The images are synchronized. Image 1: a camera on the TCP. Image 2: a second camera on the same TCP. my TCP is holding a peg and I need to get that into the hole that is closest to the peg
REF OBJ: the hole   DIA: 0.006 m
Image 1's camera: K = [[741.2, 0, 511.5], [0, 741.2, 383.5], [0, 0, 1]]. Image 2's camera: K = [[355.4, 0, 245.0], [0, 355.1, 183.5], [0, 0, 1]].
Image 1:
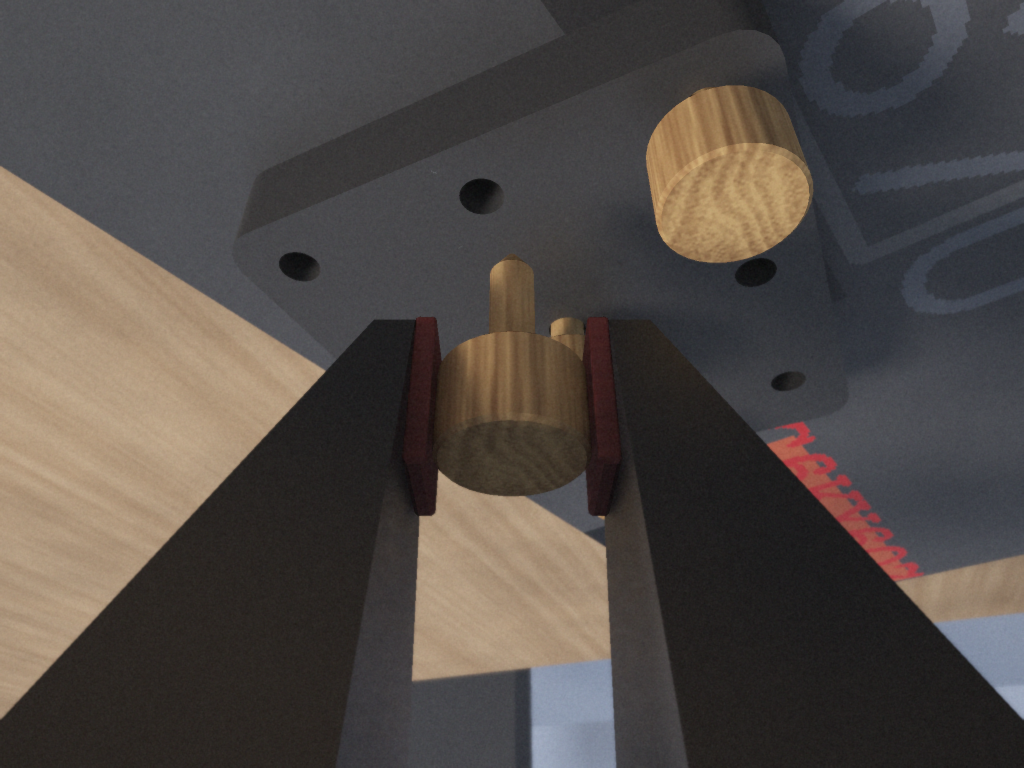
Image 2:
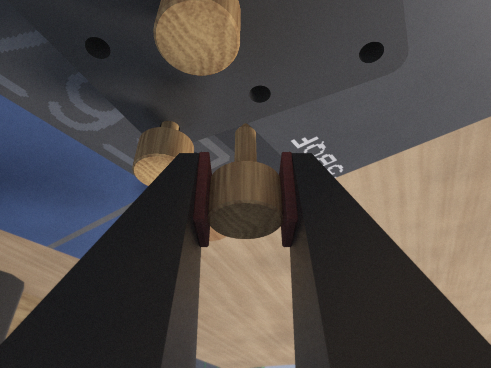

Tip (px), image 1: (511, 257)
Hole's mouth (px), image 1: (481, 196)
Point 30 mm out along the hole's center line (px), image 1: (475, 379)
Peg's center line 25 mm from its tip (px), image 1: (511, 428)
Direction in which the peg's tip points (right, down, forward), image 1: [0.00, -0.81, 0.59]
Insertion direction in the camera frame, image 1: [0.00, -0.81, 0.59]
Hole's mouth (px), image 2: (259, 94)
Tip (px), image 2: (245, 124)
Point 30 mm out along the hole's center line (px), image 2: (263, 181)
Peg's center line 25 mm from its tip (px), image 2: (245, 207)
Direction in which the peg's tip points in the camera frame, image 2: [0.00, -0.81, 0.59]
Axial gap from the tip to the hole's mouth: 11.6 mm
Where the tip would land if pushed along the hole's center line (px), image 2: (245, 95)
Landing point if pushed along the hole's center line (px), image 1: (511, 194)

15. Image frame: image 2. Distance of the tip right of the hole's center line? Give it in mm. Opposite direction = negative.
-4.0

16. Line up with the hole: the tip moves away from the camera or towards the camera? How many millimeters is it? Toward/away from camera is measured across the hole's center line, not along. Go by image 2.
Towards, 0.2 mm

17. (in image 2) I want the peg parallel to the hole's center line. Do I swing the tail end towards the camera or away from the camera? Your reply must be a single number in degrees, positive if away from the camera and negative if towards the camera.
0.0

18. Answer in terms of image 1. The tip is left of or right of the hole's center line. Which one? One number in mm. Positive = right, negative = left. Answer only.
4.0
